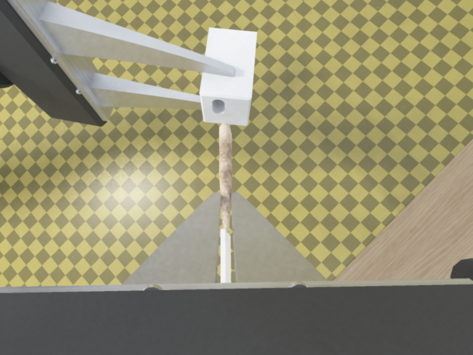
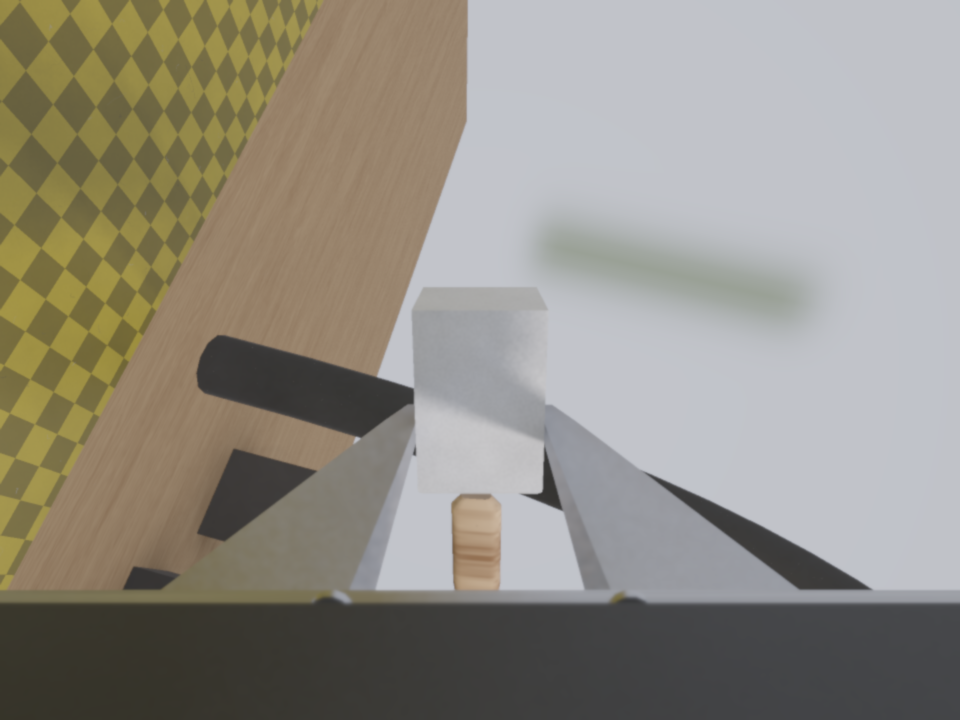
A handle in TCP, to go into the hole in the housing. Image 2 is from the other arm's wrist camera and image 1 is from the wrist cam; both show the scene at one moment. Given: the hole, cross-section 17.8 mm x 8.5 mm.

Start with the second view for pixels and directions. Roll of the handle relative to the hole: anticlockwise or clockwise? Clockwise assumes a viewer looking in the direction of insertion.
anticlockwise

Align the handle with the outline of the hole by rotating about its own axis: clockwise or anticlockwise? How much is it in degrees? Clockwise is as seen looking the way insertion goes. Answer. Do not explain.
6.5 degrees clockwise

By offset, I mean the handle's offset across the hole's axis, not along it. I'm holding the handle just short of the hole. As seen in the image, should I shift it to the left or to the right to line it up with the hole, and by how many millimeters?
To the right, 6.6 mm

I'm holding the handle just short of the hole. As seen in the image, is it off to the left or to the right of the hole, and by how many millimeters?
To the left, 6.6 mm

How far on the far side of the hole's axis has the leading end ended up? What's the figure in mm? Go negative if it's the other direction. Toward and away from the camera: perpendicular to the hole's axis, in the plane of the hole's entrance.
5.7

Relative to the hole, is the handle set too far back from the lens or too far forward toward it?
Too far back from the lens, 5.7 mm.

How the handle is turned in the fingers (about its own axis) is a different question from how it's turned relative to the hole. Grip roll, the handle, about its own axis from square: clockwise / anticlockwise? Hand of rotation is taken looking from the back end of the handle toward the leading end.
anticlockwise

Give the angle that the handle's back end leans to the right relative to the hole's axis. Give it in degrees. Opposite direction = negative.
0.0

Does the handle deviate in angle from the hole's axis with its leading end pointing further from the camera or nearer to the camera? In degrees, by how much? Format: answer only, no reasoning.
5.9 degrees nearer

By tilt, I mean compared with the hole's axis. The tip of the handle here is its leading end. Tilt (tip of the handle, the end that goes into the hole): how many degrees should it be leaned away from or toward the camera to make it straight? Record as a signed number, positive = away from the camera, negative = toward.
5.9°
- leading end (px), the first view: (225, 126)
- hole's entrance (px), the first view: (218, 107)
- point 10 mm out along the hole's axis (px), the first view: (216, 120)
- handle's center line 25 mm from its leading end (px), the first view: (225, 159)
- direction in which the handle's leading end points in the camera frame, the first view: [-0.02, -0.95, 0.32]
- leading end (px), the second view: (476, 495)
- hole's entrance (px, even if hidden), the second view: (497, 475)
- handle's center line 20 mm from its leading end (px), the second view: (476, 544)
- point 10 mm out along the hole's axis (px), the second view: (496, 503)
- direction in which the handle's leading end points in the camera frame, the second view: [0.00, -0.92, -0.40]
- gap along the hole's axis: 10.3 mm
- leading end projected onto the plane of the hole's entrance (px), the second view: (476, 466)
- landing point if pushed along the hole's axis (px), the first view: (226, 113)
